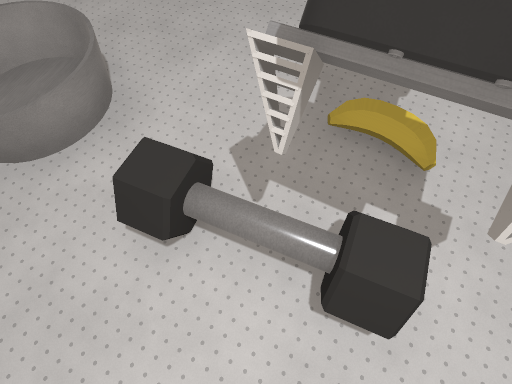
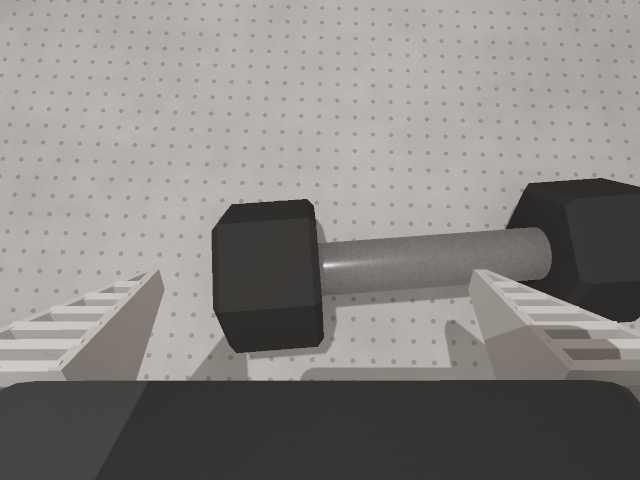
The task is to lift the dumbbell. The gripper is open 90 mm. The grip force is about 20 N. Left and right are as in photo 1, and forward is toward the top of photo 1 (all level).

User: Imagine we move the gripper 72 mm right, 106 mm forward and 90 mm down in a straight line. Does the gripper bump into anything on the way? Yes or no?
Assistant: Yes
